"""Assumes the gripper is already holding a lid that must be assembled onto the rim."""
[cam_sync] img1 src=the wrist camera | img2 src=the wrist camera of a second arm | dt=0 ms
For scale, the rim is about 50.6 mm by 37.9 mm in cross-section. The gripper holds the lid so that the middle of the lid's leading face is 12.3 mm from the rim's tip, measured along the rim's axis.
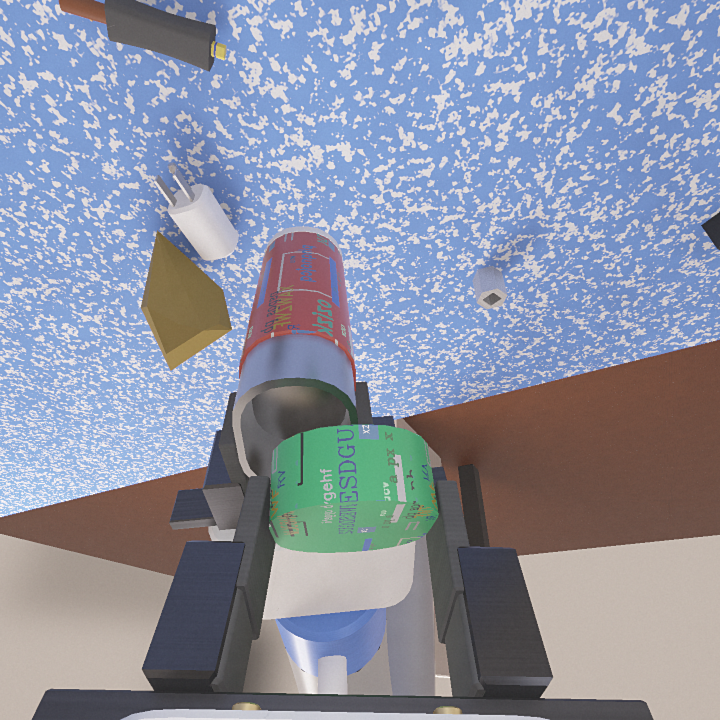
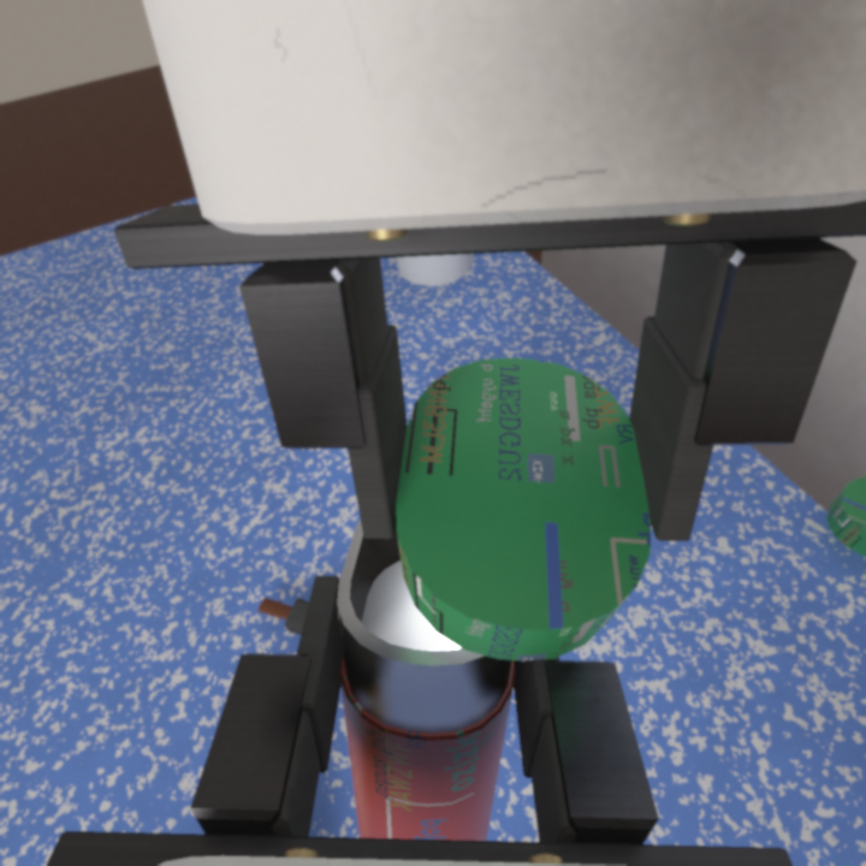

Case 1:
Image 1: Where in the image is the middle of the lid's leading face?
(349, 465)
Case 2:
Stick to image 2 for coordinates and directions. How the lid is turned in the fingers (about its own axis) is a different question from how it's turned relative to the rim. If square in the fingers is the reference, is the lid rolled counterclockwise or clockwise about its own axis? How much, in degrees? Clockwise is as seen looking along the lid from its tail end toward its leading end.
2° clockwise
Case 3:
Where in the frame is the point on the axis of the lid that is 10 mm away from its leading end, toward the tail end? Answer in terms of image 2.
(515, 494)
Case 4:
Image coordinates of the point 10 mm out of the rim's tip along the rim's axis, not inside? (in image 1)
(296, 465)
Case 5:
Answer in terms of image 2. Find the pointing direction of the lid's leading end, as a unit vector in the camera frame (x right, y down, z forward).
[0.01, 0.59, 0.81]
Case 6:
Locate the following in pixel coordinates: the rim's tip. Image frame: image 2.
(432, 560)
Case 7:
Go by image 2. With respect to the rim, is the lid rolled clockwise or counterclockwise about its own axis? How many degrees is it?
0°
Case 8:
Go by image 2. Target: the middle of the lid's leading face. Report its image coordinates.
(510, 518)
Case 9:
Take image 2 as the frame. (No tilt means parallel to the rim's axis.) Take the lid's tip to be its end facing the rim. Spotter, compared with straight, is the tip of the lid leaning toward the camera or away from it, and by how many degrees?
Away from the camera, 21°
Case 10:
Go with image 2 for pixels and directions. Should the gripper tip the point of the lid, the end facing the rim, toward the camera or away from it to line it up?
Toward the camera
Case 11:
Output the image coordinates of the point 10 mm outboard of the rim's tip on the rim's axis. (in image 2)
(433, 526)
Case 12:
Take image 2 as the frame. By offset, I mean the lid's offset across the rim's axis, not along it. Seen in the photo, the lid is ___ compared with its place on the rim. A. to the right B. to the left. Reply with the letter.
A
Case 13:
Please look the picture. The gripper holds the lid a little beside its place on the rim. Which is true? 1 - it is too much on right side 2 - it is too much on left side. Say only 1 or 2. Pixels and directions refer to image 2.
1
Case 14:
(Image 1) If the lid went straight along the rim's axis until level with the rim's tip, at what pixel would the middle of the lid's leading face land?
(347, 435)
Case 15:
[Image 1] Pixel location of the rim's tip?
(297, 441)
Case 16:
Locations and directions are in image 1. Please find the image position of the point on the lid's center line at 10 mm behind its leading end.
(351, 499)
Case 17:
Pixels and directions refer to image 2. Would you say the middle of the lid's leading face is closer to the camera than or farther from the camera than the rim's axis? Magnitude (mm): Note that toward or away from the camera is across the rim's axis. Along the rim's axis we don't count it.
2.2 mm farther
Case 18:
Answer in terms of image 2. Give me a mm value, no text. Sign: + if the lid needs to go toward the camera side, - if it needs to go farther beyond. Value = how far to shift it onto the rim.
2.2
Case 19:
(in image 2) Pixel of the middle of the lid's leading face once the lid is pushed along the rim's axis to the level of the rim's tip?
(504, 560)
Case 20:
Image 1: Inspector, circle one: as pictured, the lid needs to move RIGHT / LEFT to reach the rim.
Left
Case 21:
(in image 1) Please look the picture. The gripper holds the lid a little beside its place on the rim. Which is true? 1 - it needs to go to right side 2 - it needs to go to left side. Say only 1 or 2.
2
